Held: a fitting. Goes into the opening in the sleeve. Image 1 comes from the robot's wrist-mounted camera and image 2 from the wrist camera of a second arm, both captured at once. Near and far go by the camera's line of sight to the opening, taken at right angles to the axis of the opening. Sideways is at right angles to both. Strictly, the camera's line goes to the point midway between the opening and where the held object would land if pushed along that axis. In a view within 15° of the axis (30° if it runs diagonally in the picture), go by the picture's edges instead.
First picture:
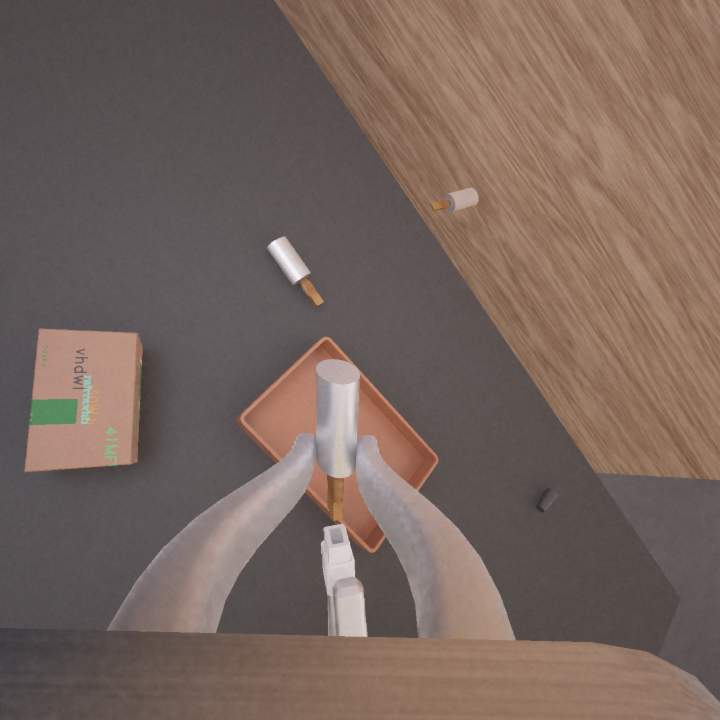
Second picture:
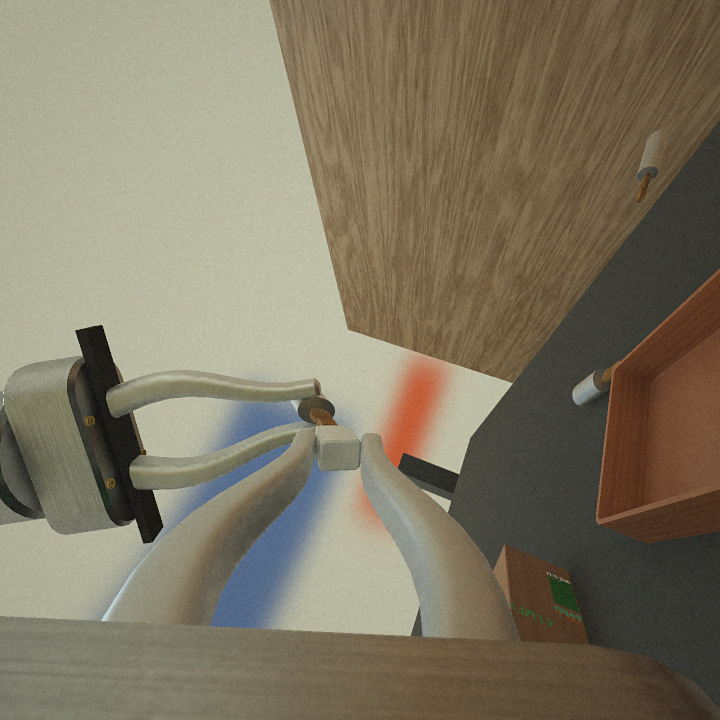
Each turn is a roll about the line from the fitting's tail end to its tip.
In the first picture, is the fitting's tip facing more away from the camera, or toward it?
away
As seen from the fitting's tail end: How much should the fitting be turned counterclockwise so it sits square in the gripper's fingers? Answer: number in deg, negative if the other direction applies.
-21.5
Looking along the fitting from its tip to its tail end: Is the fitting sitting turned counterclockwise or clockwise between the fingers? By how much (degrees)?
clockwise, 21.5 degrees
